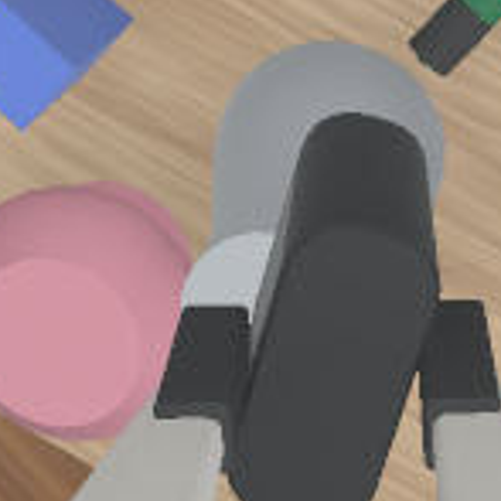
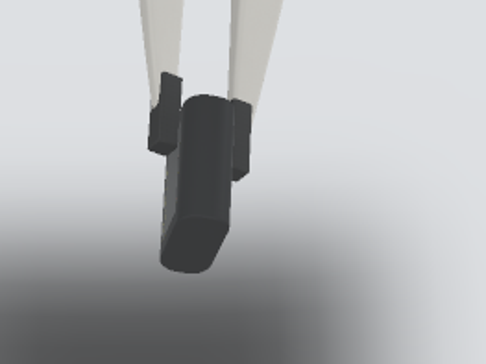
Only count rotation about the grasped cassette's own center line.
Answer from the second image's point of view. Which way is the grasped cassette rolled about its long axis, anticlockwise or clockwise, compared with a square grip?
anticlockwise
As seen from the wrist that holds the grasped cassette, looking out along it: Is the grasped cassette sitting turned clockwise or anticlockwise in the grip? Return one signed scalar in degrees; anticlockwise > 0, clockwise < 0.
-17.9
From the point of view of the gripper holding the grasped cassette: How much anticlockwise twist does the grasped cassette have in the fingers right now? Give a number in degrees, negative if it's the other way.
-17.9
